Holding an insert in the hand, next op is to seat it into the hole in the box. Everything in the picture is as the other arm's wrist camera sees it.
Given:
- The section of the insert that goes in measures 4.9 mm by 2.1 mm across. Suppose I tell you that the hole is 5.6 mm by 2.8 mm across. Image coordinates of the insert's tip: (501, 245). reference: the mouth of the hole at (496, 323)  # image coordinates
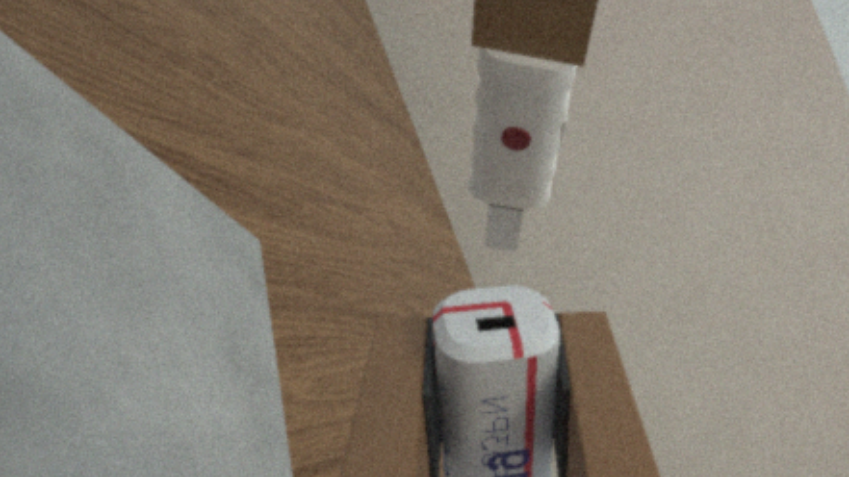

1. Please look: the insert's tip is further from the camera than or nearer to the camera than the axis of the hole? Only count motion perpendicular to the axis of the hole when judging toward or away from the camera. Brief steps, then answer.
Tip at (501, 245), hole at (496, 323)
Gap along the axis ≈ 11.0 mm
Pushed straight in, it lands at (501, 302)
Its miss has a component of 20.9 px further from the camera
Scale that way ≈ 3.95 px/mm
Offset = 20.9 / 3.95 = 5.3 mm
So: further
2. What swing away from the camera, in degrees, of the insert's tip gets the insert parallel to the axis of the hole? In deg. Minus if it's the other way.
-18
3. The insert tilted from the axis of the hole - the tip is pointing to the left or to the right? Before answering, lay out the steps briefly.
Tip at (501, 245)
30 mm back along its center line: (522, 95)
If it were straight, that would be at (501, 51)
The difference has a component of 20.1 px to the right
At about 8.04 px/mm, that's 20.1 / 8.04 = 2.5 mm
Its tail end leans asin(2.5 / 30) = 5° that way, so its tip points to the left
So: left
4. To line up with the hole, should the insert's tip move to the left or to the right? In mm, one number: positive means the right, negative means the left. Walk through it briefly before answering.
Tip at (501, 245), hole at (496, 323)
Gap along the axis ≈ 11.0 mm
Pushed straight in, it lands at (501, 302)
Its miss has a component of 4.8 px to the right
Scale that way ≈ 6.31 px/mm
Offset = 4.8 / 6.31 = 0.8 mm
So: -0.8
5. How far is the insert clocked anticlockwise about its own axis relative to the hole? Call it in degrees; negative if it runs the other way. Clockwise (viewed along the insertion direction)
-16
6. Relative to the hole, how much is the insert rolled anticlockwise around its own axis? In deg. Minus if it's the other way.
-16
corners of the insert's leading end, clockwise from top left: (489, 239), (514, 243), (513, 251), (487, 247)
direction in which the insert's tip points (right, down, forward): [-0.17, 0.51, 0.85]
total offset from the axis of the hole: 5.3 mm
